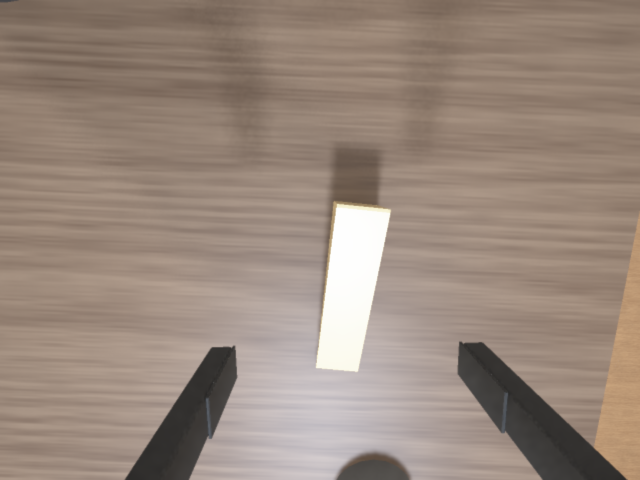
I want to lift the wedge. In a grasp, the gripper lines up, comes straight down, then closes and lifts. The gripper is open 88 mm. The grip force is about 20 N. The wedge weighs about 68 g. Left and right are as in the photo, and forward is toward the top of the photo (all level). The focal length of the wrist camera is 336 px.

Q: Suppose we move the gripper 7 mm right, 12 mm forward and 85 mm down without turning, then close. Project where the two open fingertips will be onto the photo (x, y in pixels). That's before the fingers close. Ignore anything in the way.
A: (278, 275) and (415, 273)

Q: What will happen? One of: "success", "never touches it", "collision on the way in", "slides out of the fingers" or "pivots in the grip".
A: success

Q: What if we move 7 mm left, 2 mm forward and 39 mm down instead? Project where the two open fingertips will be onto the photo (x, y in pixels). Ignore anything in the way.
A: (241, 318) and (414, 315)

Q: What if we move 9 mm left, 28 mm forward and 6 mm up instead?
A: (204, 299) and (444, 295)

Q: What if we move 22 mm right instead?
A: (291, 361) and (512, 357)

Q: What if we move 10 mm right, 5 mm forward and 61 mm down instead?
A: (278, 298) and (431, 295)

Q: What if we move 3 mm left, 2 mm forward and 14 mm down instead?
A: (238, 340) and (438, 336)

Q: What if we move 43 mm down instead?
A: (256, 318) and (423, 315)

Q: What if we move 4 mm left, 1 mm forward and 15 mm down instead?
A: (235, 342) and (434, 339)
